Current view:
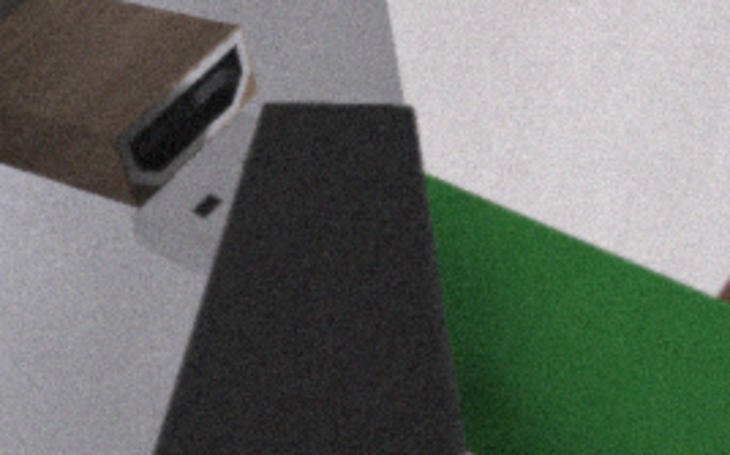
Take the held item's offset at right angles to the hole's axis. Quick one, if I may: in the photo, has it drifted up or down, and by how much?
Down, 5 mm
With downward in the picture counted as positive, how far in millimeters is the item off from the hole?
+5 mm
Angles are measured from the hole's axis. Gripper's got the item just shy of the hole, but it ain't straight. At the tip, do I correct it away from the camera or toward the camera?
Away
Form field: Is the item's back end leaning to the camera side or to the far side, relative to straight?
The back end leans 7° to the far side.
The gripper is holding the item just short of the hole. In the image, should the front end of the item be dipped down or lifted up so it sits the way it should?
down
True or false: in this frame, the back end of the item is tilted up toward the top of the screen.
False
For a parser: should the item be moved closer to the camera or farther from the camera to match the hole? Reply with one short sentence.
It should be moved farther from the camera.
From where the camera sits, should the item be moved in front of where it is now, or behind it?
behind
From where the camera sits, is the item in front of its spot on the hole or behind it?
in front
